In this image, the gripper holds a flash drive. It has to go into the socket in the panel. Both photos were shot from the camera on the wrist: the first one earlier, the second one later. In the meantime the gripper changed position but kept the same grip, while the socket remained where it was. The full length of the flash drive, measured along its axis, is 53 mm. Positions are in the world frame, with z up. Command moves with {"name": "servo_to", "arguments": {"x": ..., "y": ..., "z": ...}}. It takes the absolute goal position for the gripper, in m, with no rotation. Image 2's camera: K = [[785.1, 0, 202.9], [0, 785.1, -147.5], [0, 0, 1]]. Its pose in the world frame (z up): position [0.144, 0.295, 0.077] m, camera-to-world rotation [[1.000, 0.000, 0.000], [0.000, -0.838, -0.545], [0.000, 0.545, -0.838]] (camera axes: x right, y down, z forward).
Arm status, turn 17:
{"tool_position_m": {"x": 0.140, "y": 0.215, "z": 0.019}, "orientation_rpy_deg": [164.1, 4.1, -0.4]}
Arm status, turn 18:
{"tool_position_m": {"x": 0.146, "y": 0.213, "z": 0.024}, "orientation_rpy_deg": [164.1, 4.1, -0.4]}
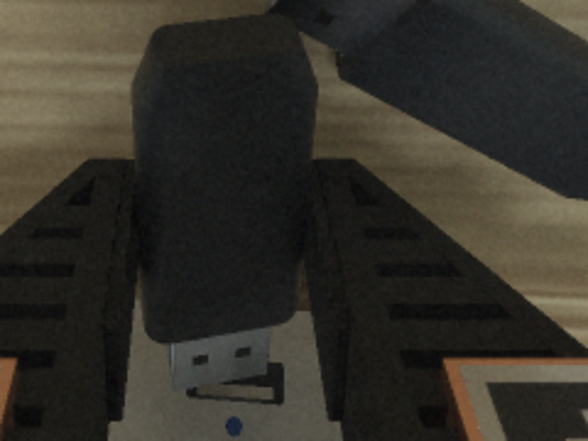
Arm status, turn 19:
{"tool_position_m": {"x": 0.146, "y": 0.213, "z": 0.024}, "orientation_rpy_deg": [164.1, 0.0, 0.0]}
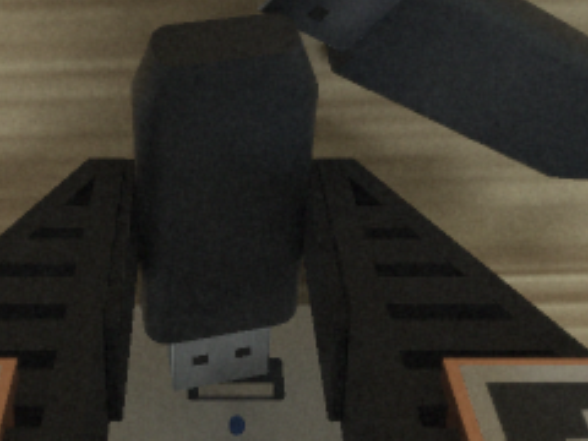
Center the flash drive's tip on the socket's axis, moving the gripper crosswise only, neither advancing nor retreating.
{"name": "servo_to", "arguments": {"x": 0.148, "y": 0.213, "z": 0.024}}

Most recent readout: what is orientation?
[164.1, 0.0, 0.0]
